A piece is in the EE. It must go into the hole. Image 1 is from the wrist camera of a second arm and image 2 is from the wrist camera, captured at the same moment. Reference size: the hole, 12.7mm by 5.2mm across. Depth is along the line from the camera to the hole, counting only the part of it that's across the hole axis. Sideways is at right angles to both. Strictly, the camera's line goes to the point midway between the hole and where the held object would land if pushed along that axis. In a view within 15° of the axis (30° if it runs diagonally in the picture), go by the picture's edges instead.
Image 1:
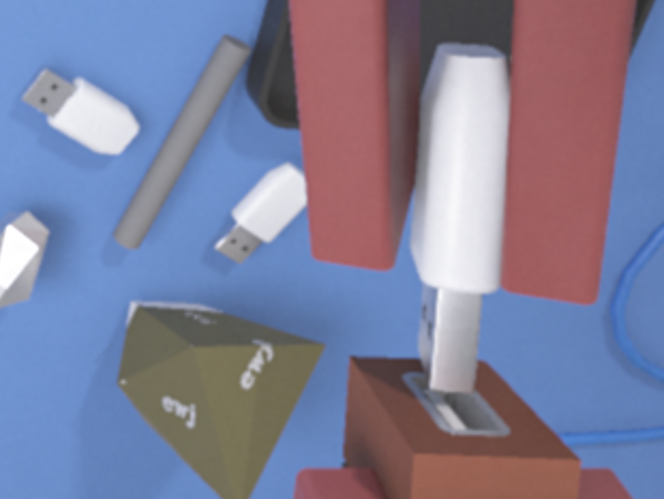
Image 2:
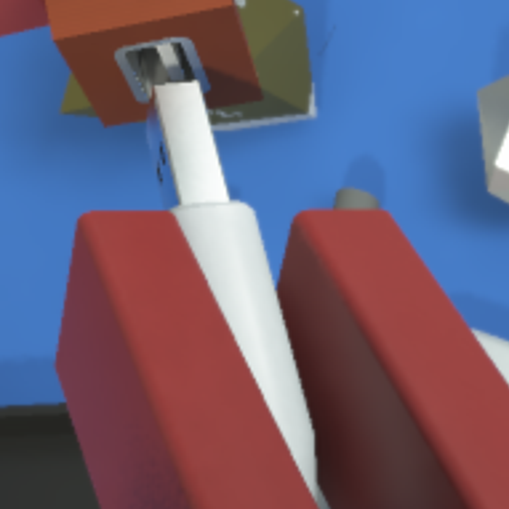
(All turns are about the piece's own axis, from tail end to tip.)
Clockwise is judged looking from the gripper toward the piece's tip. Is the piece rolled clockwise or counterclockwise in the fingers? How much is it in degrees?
Counterclockwise, 13.4°
